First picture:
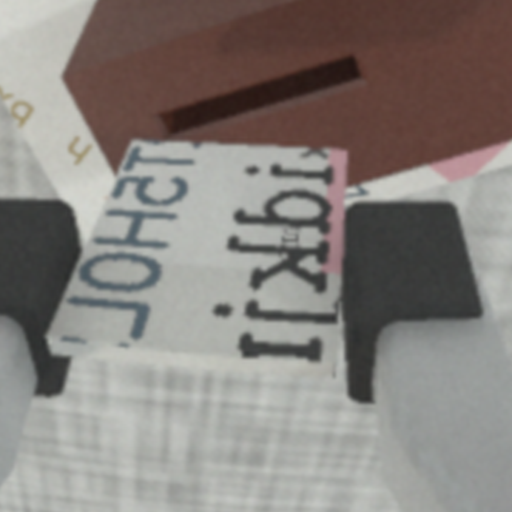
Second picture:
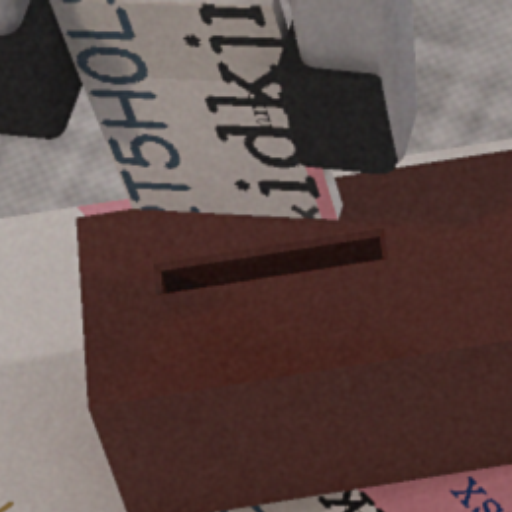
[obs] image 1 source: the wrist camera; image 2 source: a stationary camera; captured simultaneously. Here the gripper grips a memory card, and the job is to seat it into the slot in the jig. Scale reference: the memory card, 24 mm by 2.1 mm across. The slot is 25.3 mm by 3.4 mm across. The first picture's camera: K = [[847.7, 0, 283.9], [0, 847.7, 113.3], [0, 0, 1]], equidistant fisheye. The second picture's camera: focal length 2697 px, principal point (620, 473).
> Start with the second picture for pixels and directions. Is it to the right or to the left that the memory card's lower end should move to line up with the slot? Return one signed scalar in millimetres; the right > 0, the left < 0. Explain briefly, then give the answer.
Leading end at (237, 208), slot at (270, 261)
Gap along the axis ≈ 10.2 mm
Pushed straight in, it lands at (252, 265)
Its miss has a component of 19.0 px to the left
Scale that way ≈ 8.83 px/mm
Offset = 19.0 / 8.83 = 2.2 mm
Answer: 2.2
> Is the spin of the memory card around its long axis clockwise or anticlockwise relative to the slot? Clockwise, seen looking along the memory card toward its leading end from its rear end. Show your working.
Across its leading end, its midline runs from (135, 203) to (340, 213)
Matched to the slot, that would run from (131, 229) to (343, 186)
So it's rolled about 19° clockwise
Answer: Clockwise
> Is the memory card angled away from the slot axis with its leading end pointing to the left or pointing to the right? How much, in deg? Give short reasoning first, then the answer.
Leading end at (237, 208)
30 mm back along its center line: (167, 10)
If it were straight, that would be at (188, 20)
The difference has a component of 17.5 px to the left
At about 9.89 px/mm, that's 17.5 / 9.89 = 1.8 mm
Its rear end leans asin(1.8 / 30) = 3° that way, so its leading end points to the right
Answer: Right, 3°
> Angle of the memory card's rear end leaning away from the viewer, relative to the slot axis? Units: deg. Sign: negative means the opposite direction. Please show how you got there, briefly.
Leading end at (237, 208)
30 mm back along its center line: (167, 10)
If it were straight, that would be at (188, 20)
The difference has a component of 15.7 px away from the viewer
At about 7.12 px/mm, that's 15.7 / 7.12 = 2.2 mm
Its rear end leans asin(2.2 / 30) = 4° that way, so its leading end points toward the viewer
Answer: 4
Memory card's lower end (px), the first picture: (238, 152)
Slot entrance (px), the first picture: (258, 99)
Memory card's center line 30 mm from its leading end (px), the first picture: (192, 343)
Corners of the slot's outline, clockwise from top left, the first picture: (158, 117), (354, 57), (362, 80), (169, 138)
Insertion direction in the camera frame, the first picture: [0.00, -0.53, 0.85]
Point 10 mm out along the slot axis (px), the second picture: (256, 205)
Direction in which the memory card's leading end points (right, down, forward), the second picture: [0.12, 0.60, 0.79]
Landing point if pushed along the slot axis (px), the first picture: (242, 104)
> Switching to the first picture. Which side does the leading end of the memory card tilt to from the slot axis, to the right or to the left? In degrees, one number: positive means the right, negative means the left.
5
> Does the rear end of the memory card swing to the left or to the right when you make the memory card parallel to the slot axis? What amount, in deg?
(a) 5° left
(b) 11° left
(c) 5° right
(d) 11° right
c
